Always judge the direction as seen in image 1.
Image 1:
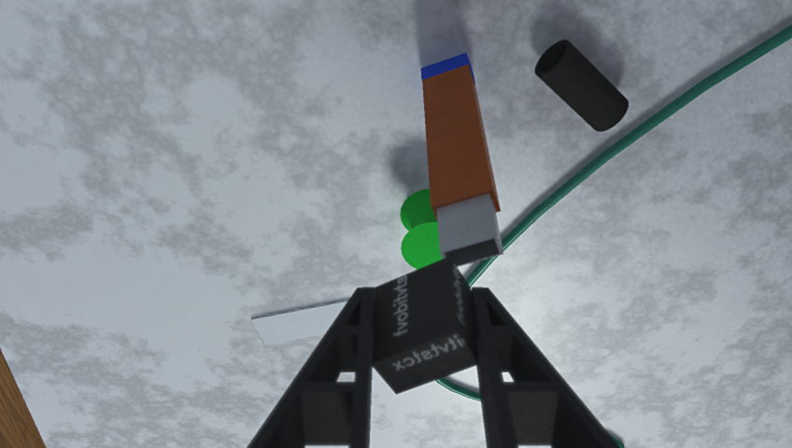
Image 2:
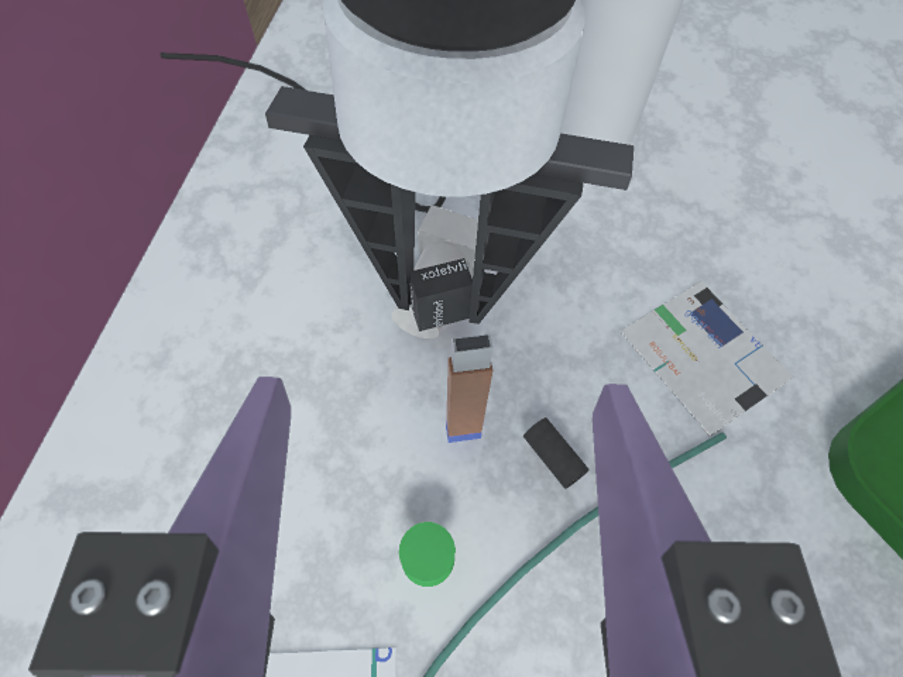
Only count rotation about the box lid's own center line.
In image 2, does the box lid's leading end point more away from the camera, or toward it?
away
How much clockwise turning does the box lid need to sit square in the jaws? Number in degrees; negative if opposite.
+29
